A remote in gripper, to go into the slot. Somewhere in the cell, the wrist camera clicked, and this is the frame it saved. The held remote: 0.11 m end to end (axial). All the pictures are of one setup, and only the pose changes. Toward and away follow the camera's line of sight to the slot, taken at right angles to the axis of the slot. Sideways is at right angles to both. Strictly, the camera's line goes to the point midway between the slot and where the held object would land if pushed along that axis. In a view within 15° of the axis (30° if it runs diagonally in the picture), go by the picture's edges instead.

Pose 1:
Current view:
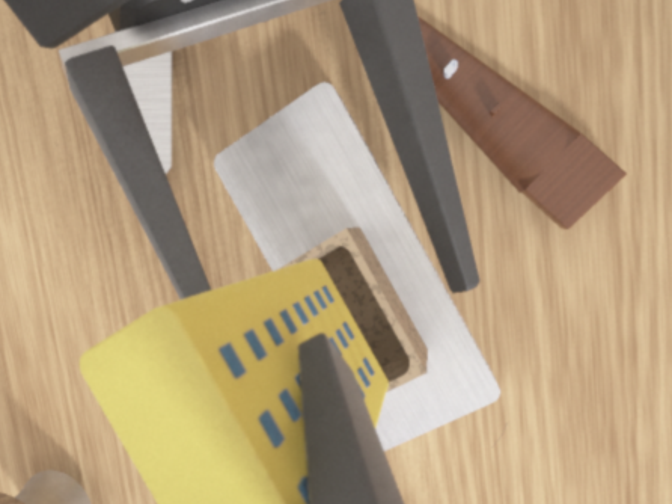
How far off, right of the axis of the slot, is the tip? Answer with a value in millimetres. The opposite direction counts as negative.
-2.6
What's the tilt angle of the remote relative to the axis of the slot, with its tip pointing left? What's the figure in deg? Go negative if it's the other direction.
-0.2
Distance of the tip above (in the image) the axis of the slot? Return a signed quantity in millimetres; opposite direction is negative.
0.0

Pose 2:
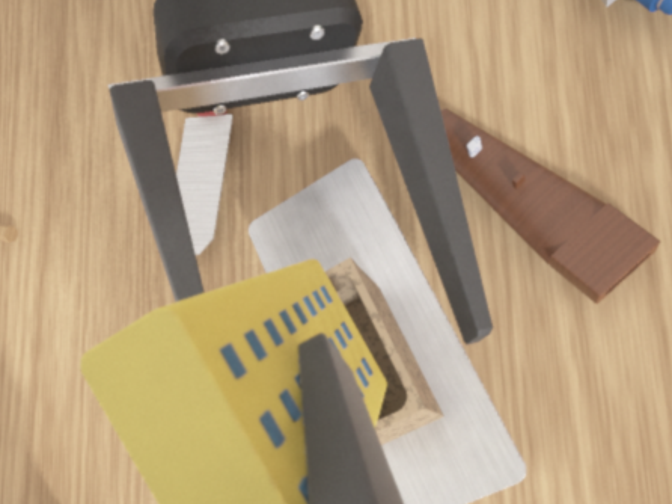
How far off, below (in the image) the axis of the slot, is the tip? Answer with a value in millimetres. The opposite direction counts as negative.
-1.0
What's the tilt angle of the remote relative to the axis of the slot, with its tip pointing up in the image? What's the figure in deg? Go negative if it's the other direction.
13.2
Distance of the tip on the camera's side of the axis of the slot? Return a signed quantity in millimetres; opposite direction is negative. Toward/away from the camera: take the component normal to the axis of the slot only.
-1.3
